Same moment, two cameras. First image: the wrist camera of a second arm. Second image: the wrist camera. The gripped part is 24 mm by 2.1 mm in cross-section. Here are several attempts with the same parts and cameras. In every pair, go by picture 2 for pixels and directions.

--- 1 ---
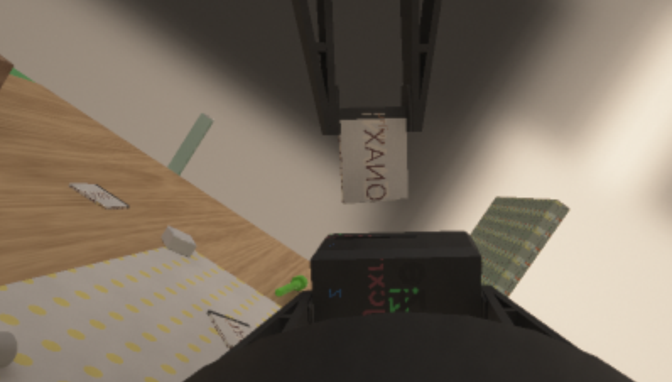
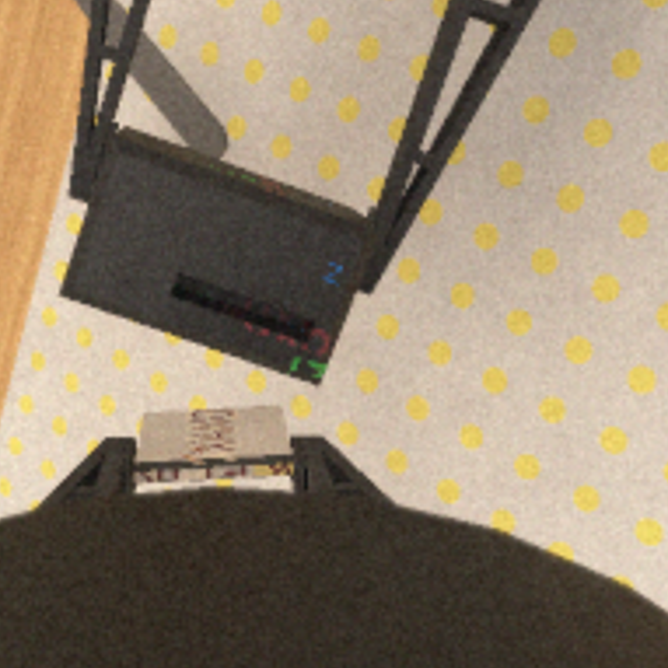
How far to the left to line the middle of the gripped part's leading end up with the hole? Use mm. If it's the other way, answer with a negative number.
-5.4
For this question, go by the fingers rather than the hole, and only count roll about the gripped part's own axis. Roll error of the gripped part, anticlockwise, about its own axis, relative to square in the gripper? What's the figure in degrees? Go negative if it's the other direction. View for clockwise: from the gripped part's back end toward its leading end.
3
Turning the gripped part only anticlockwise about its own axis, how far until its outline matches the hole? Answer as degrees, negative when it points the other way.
-23
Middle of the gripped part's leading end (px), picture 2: [212, 414]
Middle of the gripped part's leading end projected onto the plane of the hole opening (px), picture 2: [212, 400]

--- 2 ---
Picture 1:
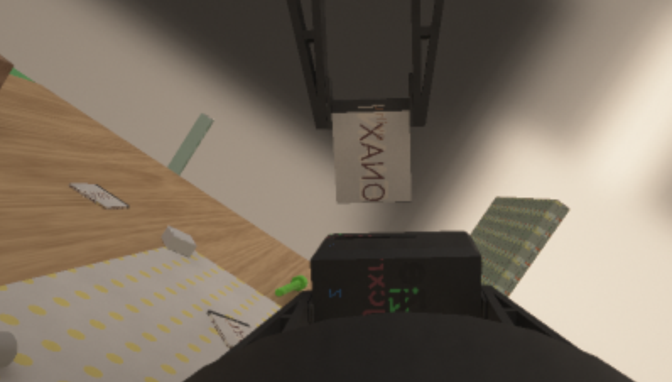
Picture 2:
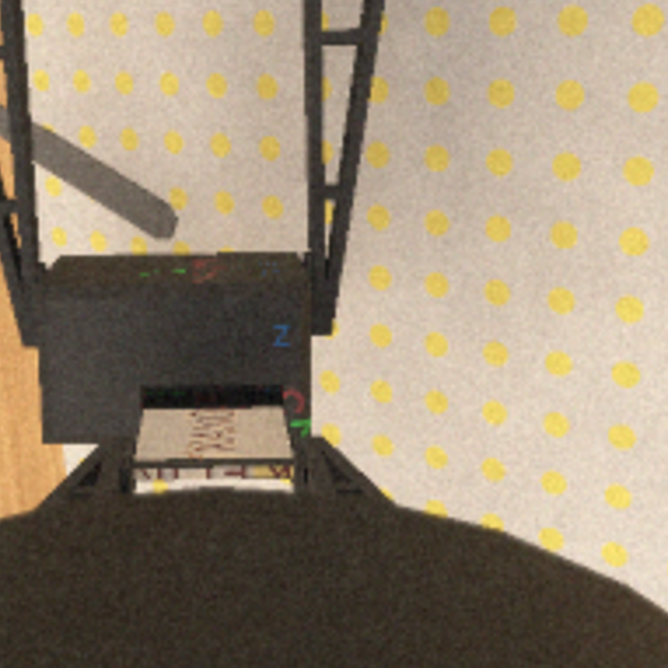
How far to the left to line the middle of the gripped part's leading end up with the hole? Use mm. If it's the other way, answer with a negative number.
0.0
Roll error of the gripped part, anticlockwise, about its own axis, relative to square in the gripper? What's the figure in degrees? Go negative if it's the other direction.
0
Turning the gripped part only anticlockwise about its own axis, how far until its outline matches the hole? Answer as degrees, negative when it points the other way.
0
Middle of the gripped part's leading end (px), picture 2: [212, 414]
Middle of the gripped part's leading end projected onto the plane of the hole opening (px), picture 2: [212, 397]

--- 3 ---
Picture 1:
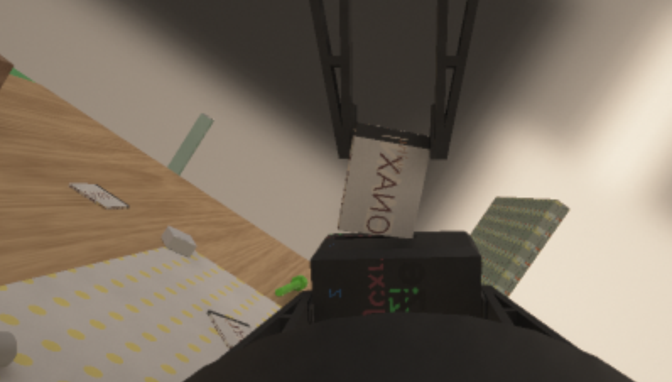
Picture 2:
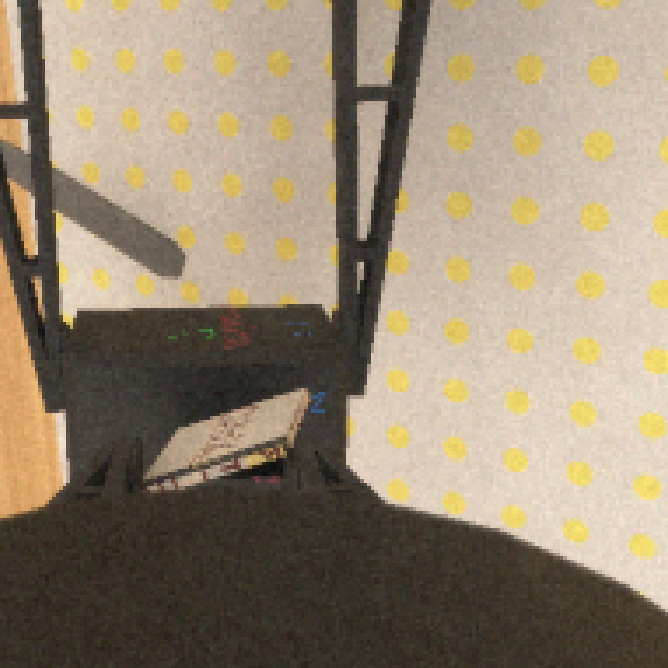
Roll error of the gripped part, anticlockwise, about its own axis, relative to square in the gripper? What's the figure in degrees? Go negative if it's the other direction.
21
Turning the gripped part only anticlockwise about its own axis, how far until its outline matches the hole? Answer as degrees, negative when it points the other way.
-21
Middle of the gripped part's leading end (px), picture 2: [243, 413]
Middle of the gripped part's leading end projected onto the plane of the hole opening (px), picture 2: [242, 408]
